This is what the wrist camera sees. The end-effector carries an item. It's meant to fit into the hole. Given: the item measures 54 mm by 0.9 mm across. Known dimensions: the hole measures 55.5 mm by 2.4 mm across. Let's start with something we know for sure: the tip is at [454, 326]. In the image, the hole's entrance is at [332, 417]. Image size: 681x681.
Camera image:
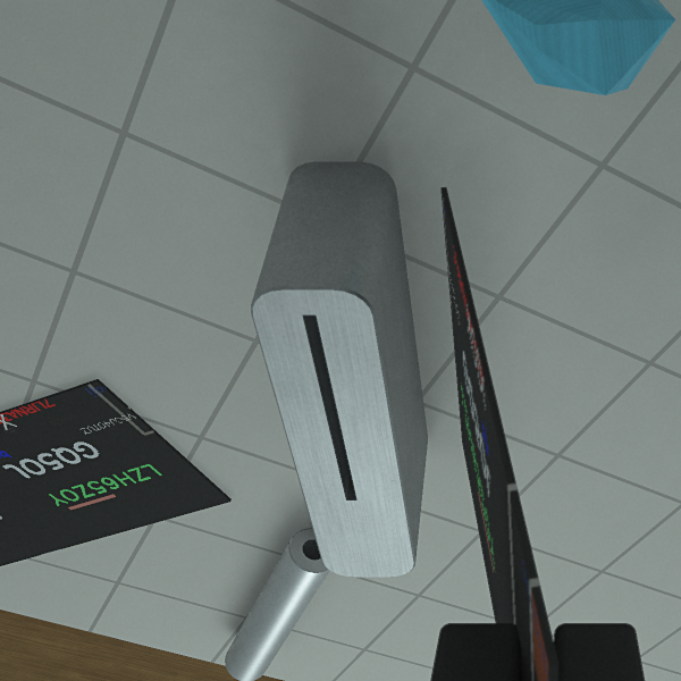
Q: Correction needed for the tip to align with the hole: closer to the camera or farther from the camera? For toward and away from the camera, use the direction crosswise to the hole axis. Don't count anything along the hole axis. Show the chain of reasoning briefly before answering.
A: Tip at [454, 326], hole at [332, 417]
Gap along the axis ≈ 4.9 mm
Pushed straight in, it lands at [456, 306]
Its miss has a component of 126.4 px closer to the camera
Scale that way ≈ 3.67 px/mm
Offset = 126.4 / 3.67 = 34.4 mm
Final answer: Farther
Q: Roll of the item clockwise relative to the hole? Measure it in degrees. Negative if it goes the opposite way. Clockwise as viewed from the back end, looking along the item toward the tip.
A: 0
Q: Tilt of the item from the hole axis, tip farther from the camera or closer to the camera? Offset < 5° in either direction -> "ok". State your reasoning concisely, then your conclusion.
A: Tip at [454, 326]
50 mm back along its center line: [500, 550]
If it were straight, that would be at [432, 584]
The difference has a component of 33.3 px closer to the camera
At about 4.12 px/mm, that's 33.3 / 4.12 = 8.1 mm
Its back end leans asin(8.1 / 50) = 9° that way, so its tip points farther from the camera
Final answer: Farther
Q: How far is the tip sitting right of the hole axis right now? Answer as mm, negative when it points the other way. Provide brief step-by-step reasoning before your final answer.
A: Tip at [454, 326], hole at [332, 417]
Gap along the axis ≈ 4.9 mm
Pushed straight in, it lands at [456, 306]
Its miss has a component of 106.4 px right
Scale that way ≈ 5.46 px/mm
Offset = 106.4 / 5.46 = 19.5 mm
Final answer: 19.5
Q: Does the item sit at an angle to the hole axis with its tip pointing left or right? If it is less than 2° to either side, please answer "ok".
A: Left
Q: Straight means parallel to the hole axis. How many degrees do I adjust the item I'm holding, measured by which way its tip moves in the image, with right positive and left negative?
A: 9°
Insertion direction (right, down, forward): [0.00, -0.71, 0.70]
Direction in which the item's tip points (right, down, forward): [-0.19, -0.60, 0.78]
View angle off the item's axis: 37°
